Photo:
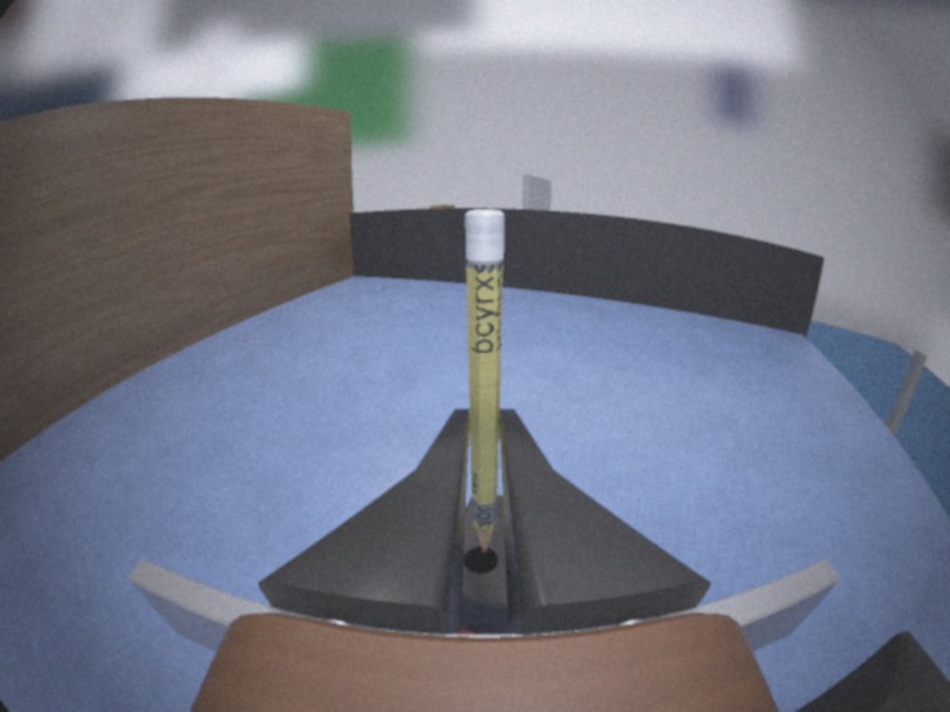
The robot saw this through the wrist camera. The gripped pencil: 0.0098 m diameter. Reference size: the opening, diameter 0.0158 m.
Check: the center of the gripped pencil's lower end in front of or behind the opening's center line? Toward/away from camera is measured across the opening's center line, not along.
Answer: in front

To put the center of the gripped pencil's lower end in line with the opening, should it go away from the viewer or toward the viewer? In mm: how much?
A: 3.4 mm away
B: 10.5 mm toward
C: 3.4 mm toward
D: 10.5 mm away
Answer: A

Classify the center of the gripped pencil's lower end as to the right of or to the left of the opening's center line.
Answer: right

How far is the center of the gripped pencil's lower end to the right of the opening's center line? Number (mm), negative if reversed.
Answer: 1.7

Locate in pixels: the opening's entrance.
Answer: (480, 559)

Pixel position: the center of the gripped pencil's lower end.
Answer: (484, 551)

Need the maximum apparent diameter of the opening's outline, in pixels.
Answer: 34

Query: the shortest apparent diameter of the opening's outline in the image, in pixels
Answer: 27

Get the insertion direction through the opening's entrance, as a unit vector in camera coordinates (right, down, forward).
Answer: [0.00, 0.90, 0.43]

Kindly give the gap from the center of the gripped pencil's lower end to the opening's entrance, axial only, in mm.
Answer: 11.4

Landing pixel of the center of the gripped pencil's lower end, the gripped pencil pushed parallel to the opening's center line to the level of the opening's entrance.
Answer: (484, 565)

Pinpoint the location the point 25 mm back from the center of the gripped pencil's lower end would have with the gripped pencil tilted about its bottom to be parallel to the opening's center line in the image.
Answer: (484, 516)

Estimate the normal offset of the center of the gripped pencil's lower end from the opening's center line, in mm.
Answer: 3.8
